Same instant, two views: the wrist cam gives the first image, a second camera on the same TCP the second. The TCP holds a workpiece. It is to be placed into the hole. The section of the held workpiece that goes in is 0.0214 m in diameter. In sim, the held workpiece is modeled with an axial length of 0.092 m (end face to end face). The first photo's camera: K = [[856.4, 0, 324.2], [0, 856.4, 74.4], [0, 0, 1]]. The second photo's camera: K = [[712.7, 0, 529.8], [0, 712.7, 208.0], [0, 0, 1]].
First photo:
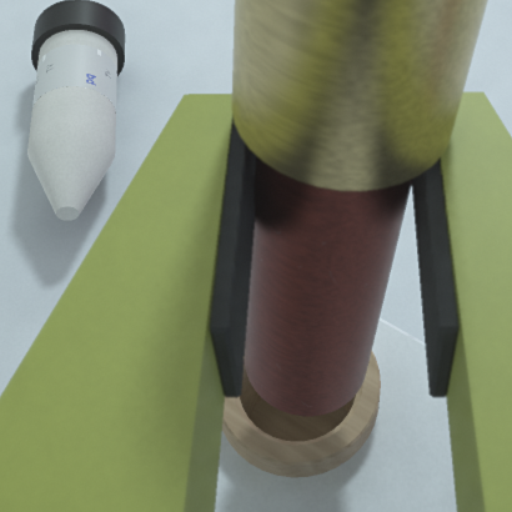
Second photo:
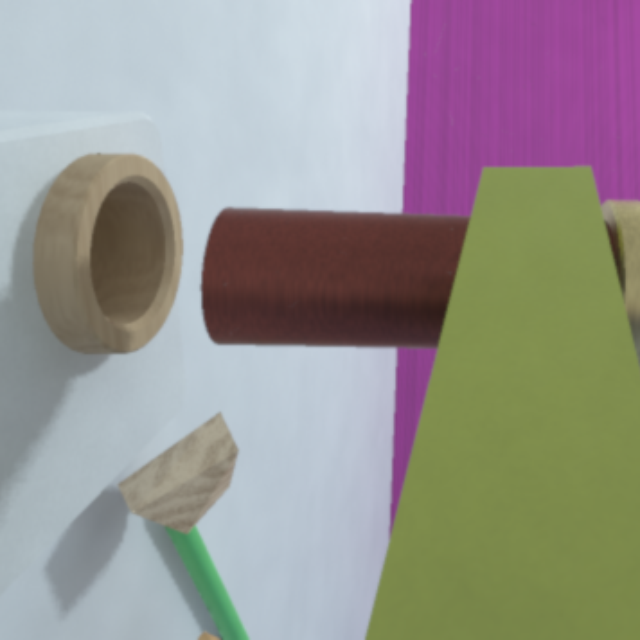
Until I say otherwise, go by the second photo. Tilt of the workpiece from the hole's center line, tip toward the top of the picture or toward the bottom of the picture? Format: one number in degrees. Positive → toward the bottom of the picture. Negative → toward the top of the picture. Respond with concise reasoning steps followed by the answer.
Tip at [225, 275]
50 mm back along its center line: [542, 283]
If it were straight, that would be at [545, 276]
The difference has a component of 8.4 px toward the bottom of the picture
At about 6.27 px/mm, that's 8.4 / 6.27 = 1.3 mm
Its back end leans asin(1.3 / 50) = 1° that way, so its tip points toward the top of the picture
So: -1
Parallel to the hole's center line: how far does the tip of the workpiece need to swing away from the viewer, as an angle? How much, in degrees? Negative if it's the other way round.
5
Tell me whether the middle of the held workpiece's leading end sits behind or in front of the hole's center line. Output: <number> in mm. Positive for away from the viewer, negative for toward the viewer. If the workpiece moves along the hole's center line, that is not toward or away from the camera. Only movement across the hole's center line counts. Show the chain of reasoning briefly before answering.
The second photo: tip at [225, 275], hole at [137, 252]
The first photo: tip at [306, 357], hole at [297, 379]
Let g be the gap along the axis, d the offset away from the second photo's camera, and s the offset downward in the second photo
s ≈ 3.5 mm
In the second photo it looks 12.3 mm out along the axis: 0.88 g + 0.47 d - 0.01 s = 12.3
In the first photo it looks 1.6 mm across the axis (right is positive): 0.79 d + 0.62 s = 1.6
Solving: g = 14.4 mm, d = -0.7 mm
So: -0.7
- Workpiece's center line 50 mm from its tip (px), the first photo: [335, 161]
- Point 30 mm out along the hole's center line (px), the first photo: [295, 291]
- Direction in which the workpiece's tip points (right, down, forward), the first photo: [-0.09, 0.75, 0.66]
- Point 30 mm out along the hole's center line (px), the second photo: [327, 253]
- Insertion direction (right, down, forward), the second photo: [-1.00, 0.00, -0.01]
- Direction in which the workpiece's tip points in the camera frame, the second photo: [-0.99, -0.04, -0.10]
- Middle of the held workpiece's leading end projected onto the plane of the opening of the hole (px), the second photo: [133, 275]
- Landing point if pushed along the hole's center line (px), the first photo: [306, 395]
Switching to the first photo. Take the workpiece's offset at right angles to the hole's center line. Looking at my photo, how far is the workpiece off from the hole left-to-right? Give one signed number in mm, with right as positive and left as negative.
+1.6 mm
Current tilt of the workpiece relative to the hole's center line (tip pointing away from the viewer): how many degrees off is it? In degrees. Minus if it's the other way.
-2
